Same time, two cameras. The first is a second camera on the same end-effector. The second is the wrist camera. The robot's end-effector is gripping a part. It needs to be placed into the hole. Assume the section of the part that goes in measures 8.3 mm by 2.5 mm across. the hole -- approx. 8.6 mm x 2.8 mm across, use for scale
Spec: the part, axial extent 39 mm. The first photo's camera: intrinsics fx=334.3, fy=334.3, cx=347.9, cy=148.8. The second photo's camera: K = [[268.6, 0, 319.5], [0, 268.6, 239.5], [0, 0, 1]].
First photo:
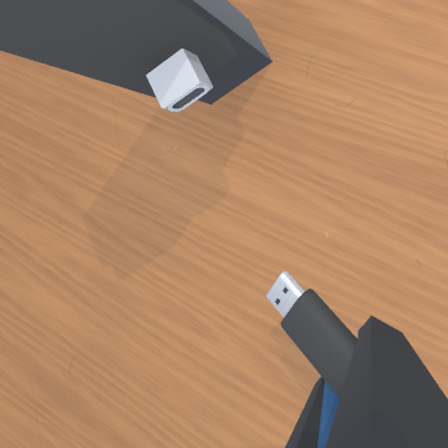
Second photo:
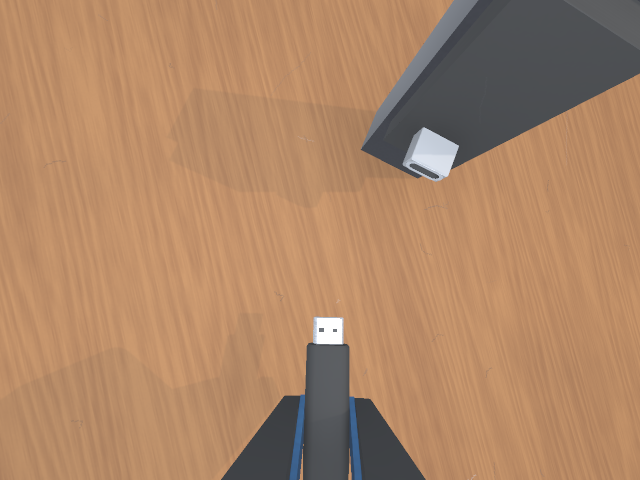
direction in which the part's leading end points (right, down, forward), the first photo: [-0.71, -0.60, 0.37]
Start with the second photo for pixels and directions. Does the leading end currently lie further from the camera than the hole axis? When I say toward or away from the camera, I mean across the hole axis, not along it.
yes
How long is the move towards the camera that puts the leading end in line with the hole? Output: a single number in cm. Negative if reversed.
+0.76
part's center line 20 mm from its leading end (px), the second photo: (327, 397)
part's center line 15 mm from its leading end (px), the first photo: (319, 334)
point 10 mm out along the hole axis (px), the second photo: (411, 205)
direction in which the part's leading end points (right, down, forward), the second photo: [0.03, -0.97, 0.22]
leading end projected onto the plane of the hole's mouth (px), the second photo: (386, 172)
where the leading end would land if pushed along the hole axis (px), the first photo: (196, 121)
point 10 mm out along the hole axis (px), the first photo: (206, 135)
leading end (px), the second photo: (328, 317)
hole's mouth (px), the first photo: (188, 98)
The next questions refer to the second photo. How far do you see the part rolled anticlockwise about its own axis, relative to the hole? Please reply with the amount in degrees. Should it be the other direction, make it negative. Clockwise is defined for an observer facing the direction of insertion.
+13.4
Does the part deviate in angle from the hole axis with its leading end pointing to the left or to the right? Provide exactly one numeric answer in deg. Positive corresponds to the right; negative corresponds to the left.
-21.7
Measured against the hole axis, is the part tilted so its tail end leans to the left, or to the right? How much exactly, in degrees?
21.7 degrees right
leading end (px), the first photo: (275, 283)
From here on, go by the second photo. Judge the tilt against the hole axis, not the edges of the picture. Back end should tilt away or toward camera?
away
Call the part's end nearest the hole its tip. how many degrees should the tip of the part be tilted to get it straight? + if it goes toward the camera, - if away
+1.7°
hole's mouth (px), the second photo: (424, 171)
